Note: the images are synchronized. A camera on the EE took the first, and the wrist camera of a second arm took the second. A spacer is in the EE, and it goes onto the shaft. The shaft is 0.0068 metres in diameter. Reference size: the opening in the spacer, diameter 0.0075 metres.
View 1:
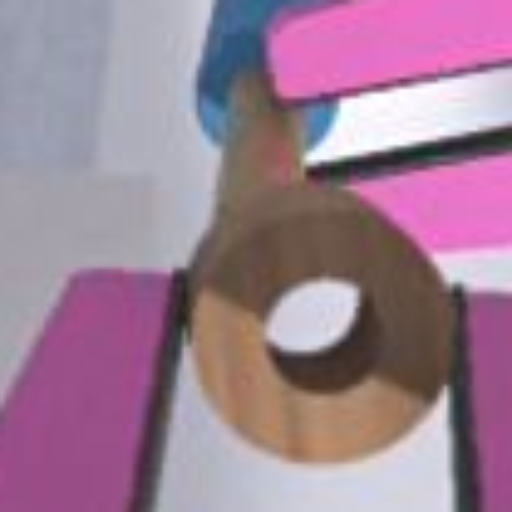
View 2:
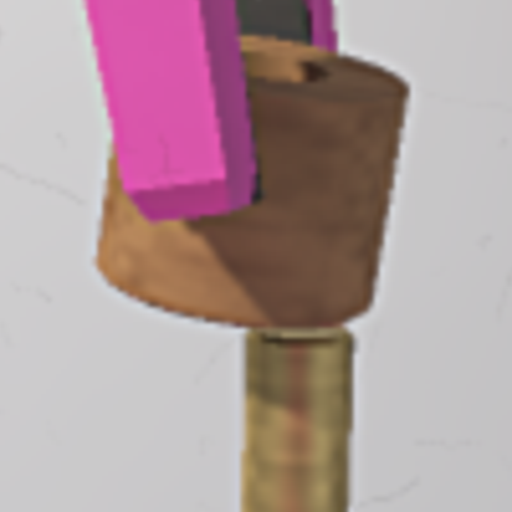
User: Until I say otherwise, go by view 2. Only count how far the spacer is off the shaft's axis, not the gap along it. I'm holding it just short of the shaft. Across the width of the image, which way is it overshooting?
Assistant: To the left.
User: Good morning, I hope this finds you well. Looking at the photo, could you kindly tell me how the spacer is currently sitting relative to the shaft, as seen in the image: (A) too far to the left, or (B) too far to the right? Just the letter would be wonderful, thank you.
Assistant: A
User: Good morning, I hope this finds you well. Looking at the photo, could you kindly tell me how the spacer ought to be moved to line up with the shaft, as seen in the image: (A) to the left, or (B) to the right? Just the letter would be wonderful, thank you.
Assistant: B
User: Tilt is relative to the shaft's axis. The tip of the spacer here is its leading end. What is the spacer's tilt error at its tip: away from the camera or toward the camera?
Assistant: The tip is off by 7° away from the camera.
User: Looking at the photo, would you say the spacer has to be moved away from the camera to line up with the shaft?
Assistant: Yes
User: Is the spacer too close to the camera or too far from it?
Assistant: Too close
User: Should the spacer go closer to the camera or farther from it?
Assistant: Farther
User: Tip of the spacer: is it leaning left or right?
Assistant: Left.
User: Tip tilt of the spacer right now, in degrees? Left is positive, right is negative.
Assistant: +7°
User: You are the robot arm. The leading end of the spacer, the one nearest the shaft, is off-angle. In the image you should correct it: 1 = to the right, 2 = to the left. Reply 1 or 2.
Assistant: 1
